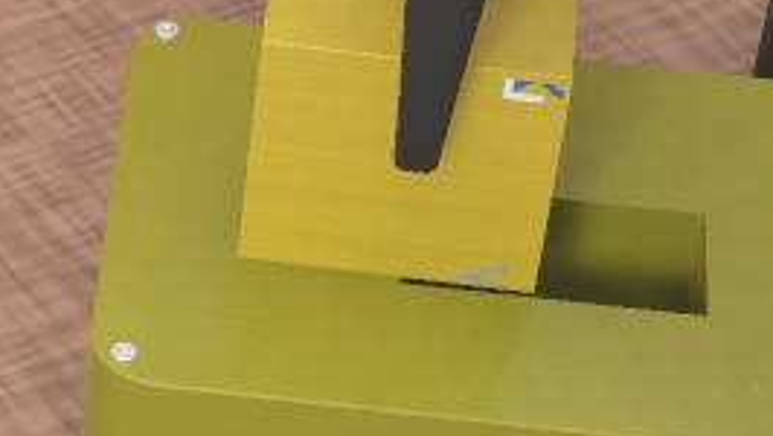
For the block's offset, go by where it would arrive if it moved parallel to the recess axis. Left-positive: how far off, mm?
25 mm
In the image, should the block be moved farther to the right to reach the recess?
Yes
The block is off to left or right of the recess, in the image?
Left
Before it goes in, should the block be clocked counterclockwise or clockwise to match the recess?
counterclockwise
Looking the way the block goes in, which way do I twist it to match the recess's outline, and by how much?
Counterclockwise, 2°
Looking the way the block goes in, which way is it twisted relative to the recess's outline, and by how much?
Clockwise, 2°
